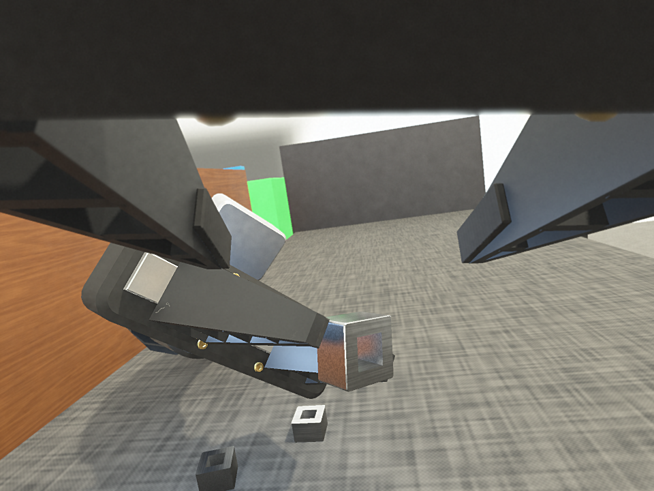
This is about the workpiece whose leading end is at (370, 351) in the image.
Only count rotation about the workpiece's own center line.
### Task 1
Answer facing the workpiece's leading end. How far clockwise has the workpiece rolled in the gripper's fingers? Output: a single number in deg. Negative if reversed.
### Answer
-30
